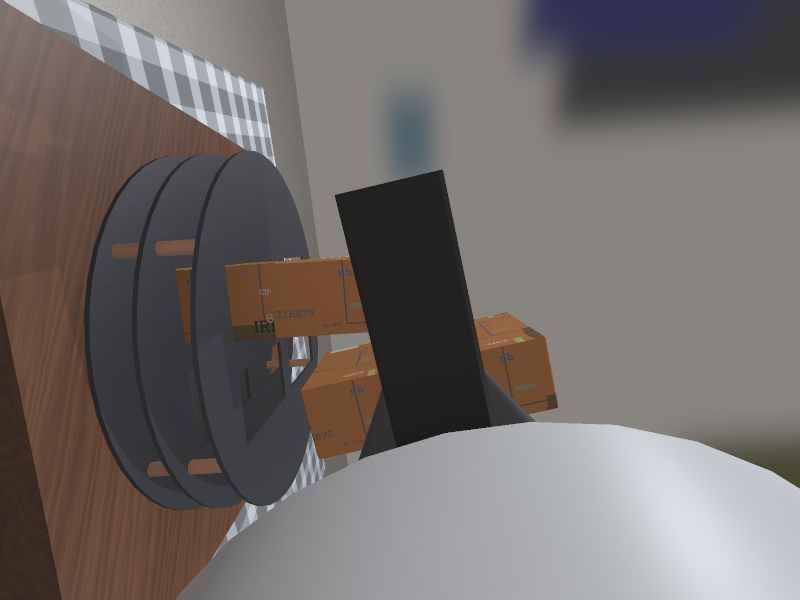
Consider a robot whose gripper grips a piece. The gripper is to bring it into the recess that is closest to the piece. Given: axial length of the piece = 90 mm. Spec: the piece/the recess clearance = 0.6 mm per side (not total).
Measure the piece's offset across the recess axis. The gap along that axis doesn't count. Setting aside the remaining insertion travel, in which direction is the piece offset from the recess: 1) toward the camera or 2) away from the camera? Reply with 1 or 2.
1
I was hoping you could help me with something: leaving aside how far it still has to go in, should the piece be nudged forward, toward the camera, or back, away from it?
back
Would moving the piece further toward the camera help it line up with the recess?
No
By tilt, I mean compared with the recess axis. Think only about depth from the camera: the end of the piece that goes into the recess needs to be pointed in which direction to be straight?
Toward the camera
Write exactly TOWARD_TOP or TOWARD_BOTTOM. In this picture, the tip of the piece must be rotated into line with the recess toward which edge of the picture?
TOWARD_TOP
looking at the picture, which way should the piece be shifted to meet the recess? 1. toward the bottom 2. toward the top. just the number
2
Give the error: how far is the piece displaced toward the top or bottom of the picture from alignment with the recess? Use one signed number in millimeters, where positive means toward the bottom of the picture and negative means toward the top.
+6.6 mm
